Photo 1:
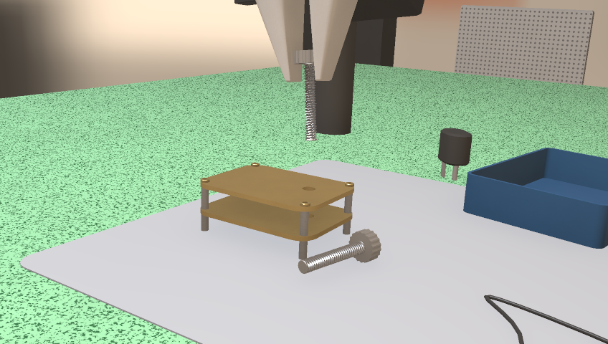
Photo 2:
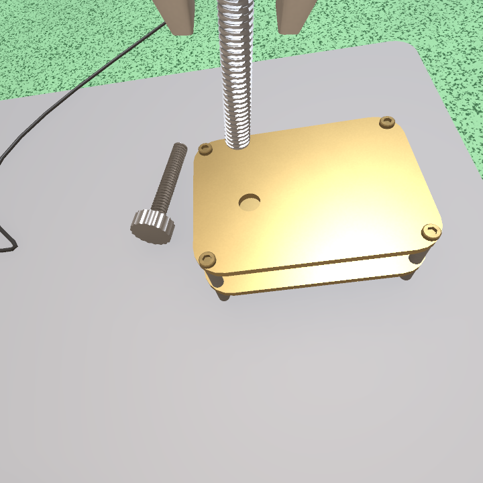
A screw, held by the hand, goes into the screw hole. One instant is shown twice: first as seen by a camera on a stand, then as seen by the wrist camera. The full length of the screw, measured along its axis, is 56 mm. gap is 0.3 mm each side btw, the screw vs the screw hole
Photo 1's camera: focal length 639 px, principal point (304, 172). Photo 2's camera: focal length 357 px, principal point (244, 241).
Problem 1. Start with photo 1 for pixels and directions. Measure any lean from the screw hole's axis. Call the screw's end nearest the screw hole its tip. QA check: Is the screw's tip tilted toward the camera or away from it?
The tip is tilted 7.9° toward the camera.
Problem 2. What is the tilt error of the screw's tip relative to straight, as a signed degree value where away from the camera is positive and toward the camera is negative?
-7.9°
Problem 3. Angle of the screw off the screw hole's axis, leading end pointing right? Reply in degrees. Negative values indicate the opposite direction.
+3.9
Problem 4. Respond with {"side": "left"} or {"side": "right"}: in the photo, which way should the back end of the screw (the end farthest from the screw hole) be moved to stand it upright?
{"side": "right"}
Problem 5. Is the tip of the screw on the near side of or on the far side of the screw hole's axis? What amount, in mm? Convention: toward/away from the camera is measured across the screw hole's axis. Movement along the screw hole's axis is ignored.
0 mm
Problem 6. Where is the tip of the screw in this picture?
(310, 140)
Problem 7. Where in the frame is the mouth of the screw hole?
(308, 188)
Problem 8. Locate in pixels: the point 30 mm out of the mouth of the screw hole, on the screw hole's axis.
(311, 143)
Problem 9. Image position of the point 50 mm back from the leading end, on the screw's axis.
(309, 60)
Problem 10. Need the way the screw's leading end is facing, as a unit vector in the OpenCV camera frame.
[0.02, 0.99, 0.12]
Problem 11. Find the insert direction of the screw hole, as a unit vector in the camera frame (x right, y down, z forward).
[-0.04, 0.97, 0.26]
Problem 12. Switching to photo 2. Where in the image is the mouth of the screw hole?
(249, 202)
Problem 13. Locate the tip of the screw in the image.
(237, 140)
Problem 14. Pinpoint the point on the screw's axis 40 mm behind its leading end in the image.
(235, 10)
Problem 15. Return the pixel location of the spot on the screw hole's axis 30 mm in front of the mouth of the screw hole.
(238, 145)
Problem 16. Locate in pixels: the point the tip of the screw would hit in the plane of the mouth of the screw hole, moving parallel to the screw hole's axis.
(249, 201)
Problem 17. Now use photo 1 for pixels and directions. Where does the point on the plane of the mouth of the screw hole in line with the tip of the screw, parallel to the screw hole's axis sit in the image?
(308, 188)
